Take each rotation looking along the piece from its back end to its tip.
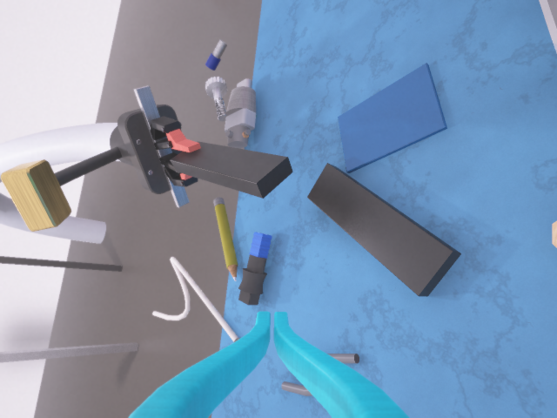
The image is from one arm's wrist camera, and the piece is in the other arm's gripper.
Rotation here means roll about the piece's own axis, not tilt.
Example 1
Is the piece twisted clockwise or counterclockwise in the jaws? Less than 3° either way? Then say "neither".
Clockwise
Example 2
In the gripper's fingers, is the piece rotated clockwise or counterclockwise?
Clockwise
